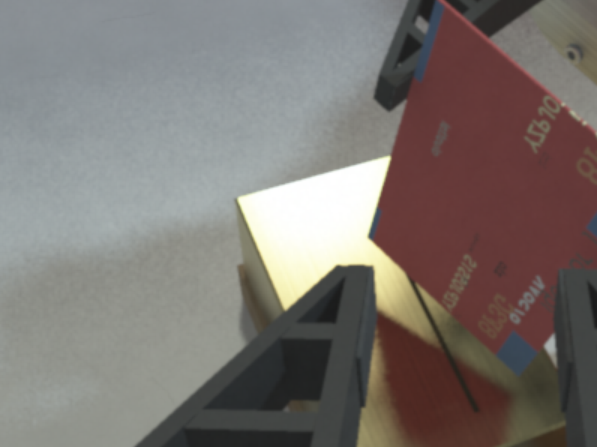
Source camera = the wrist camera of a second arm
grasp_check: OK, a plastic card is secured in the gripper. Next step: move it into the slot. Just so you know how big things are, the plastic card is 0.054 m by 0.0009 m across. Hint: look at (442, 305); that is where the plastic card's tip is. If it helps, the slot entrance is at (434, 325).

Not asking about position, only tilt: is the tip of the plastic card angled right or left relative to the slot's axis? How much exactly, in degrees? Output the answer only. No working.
left, 7 deg
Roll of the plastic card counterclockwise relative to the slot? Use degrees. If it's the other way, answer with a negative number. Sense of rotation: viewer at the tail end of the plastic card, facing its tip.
25
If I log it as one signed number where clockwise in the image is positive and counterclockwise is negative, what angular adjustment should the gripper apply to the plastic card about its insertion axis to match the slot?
25°
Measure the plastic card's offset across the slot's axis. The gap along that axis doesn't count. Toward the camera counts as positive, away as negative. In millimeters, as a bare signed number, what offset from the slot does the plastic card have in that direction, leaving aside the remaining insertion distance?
-1.0
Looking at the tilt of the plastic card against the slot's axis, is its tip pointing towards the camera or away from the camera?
away
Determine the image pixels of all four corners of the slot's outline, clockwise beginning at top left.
(393, 250), (398, 248), (478, 408), (473, 410)
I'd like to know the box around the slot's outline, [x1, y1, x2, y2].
[393, 248, 478, 410]
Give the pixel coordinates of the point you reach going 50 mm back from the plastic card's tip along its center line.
(494, 202)
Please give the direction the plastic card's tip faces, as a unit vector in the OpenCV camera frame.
[-0.21, 0.39, 0.90]
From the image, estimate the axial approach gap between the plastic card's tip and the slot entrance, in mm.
9.2 mm
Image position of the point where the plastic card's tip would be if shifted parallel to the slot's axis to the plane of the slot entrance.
(438, 323)
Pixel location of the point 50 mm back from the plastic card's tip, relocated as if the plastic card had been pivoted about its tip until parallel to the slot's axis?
(467, 181)
